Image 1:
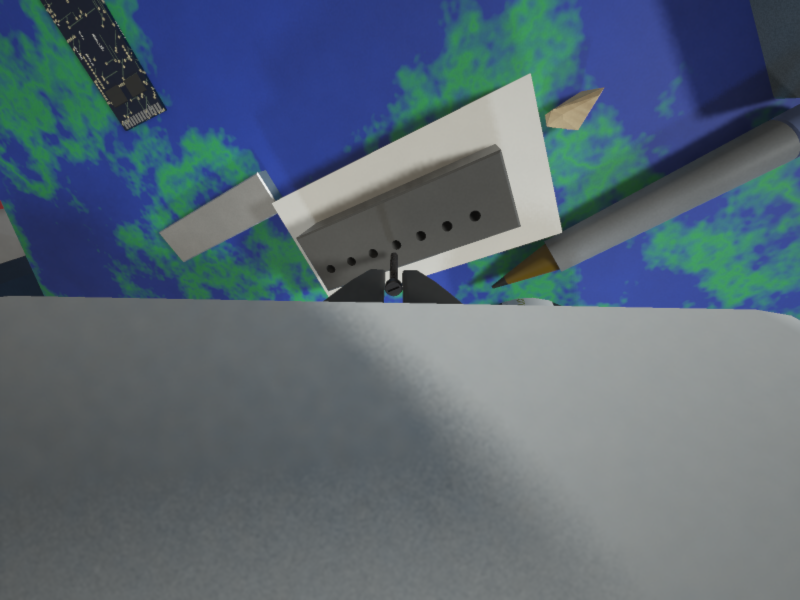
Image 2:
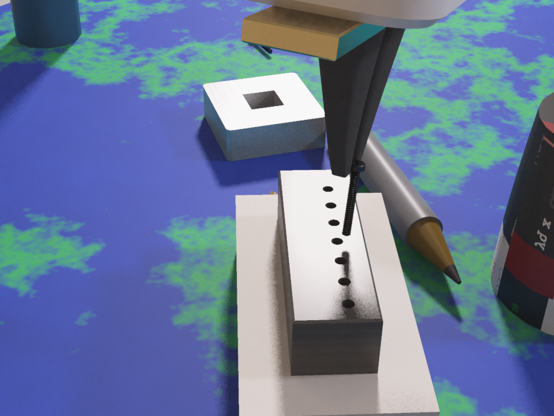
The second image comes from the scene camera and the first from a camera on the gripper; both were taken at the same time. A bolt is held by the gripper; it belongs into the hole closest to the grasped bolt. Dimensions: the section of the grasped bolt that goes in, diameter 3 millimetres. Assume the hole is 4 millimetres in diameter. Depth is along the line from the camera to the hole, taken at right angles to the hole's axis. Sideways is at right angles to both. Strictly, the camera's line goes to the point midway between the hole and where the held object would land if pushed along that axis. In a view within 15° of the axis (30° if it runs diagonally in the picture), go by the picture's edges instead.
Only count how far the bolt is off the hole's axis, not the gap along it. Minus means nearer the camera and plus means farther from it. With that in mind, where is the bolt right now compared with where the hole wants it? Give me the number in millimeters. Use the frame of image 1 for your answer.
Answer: +2.7 mm
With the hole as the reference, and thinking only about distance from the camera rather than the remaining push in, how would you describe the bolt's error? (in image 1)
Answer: Further from the camera than the target
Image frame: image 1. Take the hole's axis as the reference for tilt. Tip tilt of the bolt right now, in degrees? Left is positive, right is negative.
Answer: +10°
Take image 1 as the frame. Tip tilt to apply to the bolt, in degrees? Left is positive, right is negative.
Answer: -10°
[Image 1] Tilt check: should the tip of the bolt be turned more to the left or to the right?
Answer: right
